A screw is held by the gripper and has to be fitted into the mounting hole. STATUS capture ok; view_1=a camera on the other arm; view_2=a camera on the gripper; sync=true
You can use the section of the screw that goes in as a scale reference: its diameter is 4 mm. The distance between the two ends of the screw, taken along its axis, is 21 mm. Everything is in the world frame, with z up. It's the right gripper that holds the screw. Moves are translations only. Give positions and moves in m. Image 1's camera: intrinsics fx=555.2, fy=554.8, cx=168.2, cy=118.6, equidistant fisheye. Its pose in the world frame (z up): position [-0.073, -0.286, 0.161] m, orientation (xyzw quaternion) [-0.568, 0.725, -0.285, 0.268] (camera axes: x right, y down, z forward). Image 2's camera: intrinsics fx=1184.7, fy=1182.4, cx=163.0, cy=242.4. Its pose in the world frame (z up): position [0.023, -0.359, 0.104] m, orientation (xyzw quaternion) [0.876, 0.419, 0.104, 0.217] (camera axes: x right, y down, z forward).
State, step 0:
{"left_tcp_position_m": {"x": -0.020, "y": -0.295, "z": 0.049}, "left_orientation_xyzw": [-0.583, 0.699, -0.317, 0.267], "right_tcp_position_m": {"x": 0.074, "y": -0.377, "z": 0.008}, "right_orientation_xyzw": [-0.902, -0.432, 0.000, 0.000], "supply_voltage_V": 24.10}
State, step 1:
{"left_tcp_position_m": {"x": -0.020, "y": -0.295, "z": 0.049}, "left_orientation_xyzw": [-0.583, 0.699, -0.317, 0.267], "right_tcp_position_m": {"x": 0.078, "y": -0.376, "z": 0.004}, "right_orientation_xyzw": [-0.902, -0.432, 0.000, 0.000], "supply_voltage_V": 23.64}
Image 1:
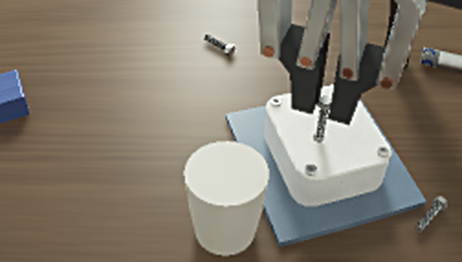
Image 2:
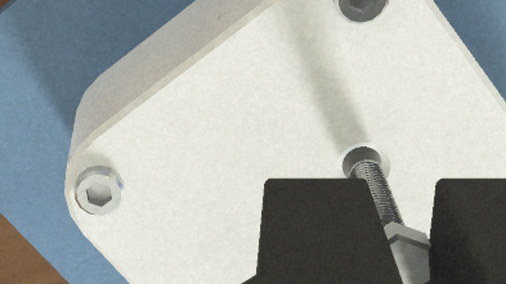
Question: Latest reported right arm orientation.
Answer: [-0.902, -0.432, 0.000, 0.000]
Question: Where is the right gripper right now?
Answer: {"x": 0.078, "y": -0.376, "z": 0.004}
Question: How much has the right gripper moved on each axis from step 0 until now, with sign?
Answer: {"x": 0.004, "y": 0.001, "z": -0.004}
